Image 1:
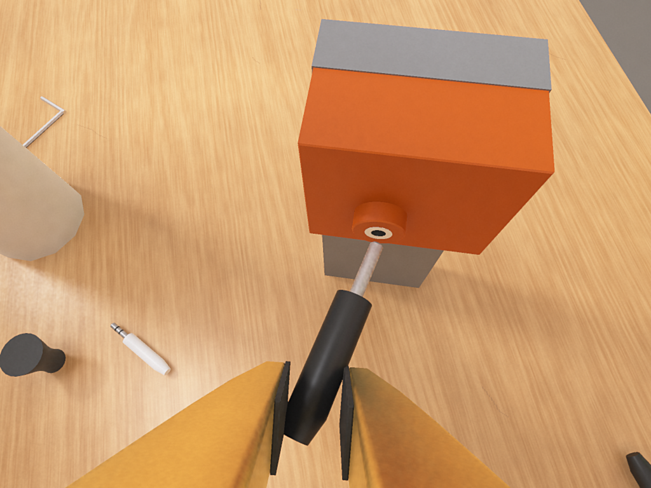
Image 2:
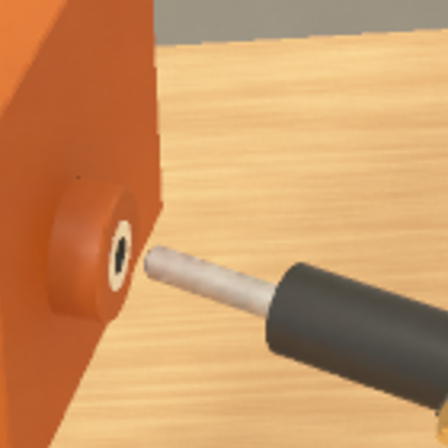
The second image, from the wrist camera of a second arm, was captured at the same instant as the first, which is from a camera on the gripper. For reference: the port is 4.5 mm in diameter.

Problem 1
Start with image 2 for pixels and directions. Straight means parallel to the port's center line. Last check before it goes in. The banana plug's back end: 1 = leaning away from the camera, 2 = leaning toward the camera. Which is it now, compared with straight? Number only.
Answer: 2
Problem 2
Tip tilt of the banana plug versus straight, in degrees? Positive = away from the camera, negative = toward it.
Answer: +12°
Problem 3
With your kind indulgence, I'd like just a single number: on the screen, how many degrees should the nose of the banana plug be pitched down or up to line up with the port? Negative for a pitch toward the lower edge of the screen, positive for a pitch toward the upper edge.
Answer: -9°
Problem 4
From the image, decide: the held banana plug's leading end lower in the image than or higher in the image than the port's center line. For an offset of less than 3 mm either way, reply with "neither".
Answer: neither
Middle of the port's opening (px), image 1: (378, 233)
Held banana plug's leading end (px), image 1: (377, 244)
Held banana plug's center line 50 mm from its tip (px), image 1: (306, 413)
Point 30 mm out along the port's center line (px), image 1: (367, 334)
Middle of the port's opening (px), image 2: (119, 255)
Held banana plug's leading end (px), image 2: (149, 260)
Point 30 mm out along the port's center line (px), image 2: (379, 298)
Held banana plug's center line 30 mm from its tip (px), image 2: (387, 341)
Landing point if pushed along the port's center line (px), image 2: (119, 255)
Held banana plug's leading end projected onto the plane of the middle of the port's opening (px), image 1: (378, 233)
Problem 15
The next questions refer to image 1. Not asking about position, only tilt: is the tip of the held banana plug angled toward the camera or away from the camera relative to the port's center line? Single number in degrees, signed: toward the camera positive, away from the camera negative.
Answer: -2
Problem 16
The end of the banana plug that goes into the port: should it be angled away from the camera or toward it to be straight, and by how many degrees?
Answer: Toward the camera, 2°
